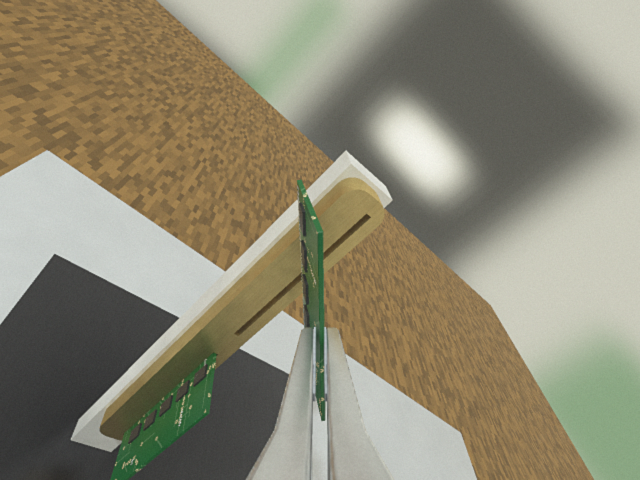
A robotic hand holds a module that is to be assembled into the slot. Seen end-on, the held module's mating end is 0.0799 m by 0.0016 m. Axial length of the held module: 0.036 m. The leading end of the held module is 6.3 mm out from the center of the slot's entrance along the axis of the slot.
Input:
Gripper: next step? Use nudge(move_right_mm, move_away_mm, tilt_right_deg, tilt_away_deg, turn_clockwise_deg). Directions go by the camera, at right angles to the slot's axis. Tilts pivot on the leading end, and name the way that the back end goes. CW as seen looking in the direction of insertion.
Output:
nudge(-2.8, 7.3, -6, 3, 44)
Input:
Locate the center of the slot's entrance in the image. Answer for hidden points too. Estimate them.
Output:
(296, 280)
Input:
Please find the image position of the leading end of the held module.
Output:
(303, 275)
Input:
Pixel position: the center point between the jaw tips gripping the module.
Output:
(320, 331)
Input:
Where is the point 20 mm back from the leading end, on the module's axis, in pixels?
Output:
(313, 309)
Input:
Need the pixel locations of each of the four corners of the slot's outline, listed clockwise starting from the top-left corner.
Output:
(234, 332), (364, 214), (369, 218), (239, 335)
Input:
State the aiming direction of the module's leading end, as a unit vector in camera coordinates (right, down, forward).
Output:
[-0.20, -0.51, 0.84]
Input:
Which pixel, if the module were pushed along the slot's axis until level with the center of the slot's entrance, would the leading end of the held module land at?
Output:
(302, 265)
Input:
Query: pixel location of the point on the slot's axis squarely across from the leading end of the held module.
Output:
(297, 290)
